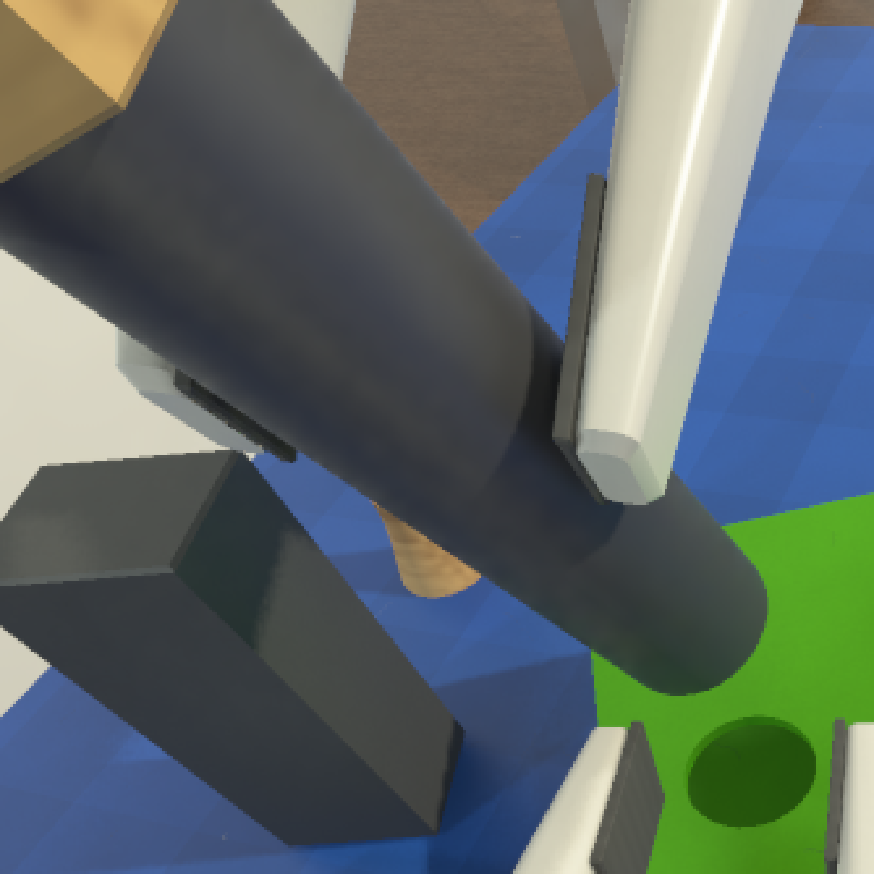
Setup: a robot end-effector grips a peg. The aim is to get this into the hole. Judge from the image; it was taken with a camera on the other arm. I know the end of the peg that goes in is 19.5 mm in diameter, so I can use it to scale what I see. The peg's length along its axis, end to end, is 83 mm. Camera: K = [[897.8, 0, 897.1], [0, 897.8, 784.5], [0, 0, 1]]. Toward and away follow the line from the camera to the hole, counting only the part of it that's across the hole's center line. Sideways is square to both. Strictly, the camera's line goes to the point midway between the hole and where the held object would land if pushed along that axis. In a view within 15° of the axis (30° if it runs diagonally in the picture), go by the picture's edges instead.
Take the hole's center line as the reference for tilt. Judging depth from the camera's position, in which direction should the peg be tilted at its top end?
Away from the camera's position
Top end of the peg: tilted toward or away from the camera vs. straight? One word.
toward
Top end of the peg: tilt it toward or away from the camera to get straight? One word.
away
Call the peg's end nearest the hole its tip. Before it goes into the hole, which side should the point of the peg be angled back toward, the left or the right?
It should be angled back toward the left.
